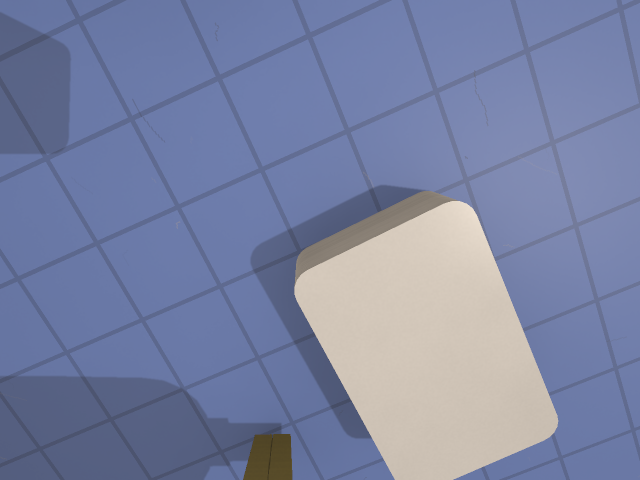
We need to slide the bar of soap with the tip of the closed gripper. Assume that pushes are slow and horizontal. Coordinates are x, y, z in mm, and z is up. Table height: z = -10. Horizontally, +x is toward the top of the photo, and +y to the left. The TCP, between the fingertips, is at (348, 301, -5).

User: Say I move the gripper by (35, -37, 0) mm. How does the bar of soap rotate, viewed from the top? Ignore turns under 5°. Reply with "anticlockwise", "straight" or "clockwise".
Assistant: straight
